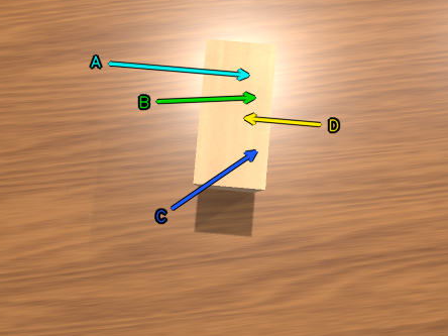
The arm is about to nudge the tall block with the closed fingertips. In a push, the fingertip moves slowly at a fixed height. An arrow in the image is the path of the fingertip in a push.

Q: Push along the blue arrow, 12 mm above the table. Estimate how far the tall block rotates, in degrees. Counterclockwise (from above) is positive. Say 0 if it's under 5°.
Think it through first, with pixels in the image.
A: The push goes from (172, 208) to (255, 152).
In the image, it goes mostly right.
The center of mass is at (233, 126). Projected to the push's height, it's at (232, 132).
The push's line passes below the center of mass.
Pushing right, below the center of mass, turns it counterclockwise.
Answer: 55
